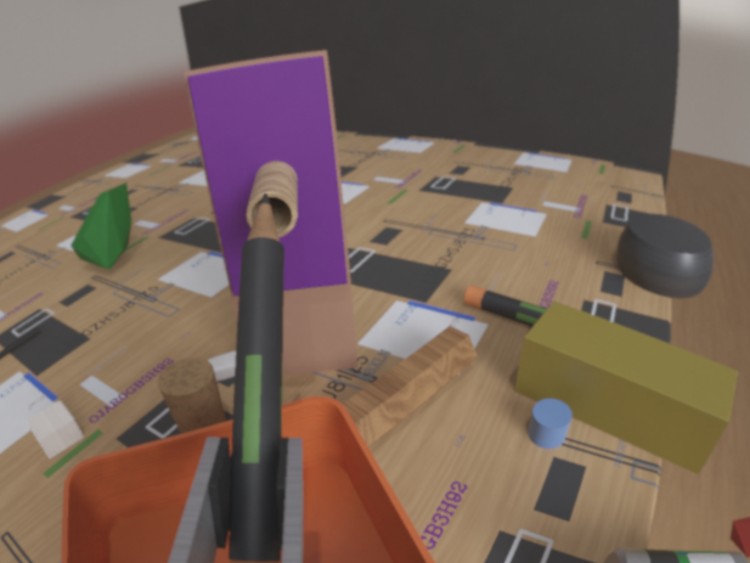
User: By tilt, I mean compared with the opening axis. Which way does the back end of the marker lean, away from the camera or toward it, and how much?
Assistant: Away from the camera, 31 degrees.
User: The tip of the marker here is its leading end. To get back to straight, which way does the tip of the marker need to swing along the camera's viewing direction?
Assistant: Away from the camera
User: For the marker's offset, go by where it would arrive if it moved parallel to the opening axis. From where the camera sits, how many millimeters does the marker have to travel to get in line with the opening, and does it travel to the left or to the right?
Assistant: 3.5 mm, to the right
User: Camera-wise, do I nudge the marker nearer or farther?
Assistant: farther
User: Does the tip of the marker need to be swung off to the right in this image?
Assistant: Yes.
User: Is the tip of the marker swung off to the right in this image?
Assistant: No.
